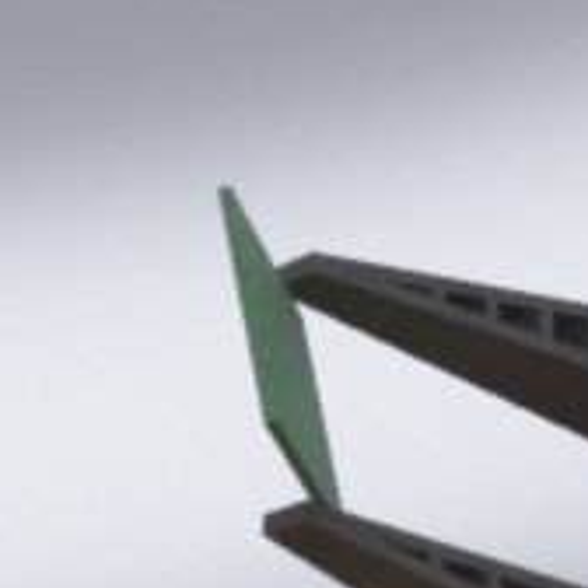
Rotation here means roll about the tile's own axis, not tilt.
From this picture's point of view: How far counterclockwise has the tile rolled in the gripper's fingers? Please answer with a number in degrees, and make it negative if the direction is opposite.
+12
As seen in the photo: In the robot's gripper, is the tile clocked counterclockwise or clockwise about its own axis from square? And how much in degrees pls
12° counterclockwise
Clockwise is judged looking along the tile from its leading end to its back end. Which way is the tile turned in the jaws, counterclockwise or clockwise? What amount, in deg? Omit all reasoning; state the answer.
12° counterclockwise
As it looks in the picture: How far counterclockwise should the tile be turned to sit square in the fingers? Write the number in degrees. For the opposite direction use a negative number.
-12
